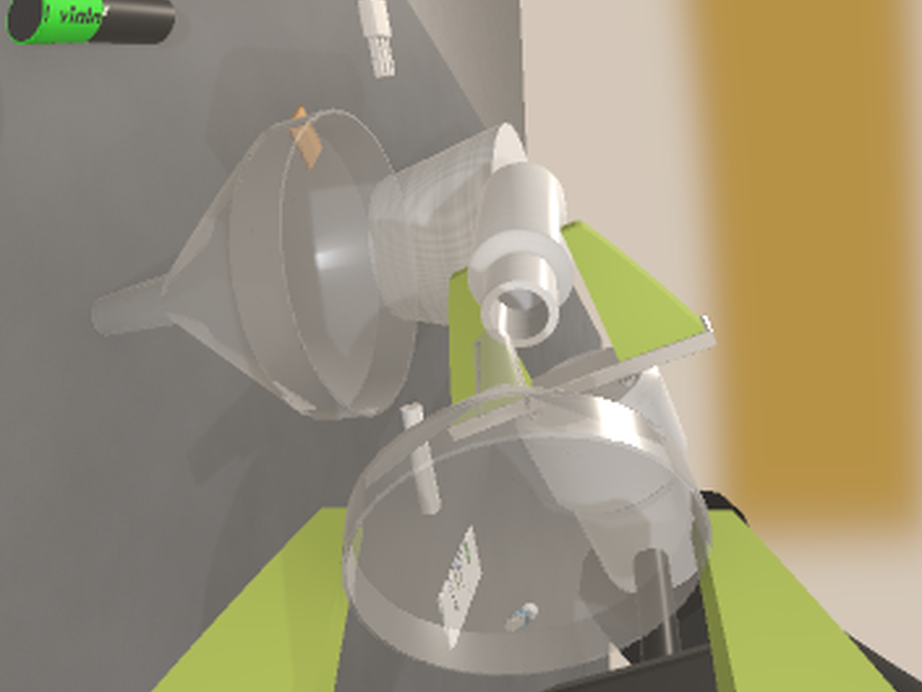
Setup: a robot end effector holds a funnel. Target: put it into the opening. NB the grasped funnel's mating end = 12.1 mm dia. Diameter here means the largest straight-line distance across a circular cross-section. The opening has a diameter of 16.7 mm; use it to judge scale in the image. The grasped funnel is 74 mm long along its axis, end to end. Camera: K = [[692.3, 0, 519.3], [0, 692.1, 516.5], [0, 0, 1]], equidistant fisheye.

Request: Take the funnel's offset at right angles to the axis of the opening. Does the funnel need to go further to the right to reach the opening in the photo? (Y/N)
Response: Y
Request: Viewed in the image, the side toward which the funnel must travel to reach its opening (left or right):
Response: Right
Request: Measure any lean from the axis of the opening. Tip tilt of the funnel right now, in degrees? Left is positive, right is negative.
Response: +7.1°
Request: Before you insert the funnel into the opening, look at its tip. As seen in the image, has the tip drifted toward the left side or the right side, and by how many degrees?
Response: The left side, 7.1 degrees
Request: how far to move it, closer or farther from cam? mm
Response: farther, 4.8 mm
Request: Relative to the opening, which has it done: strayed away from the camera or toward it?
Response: toward
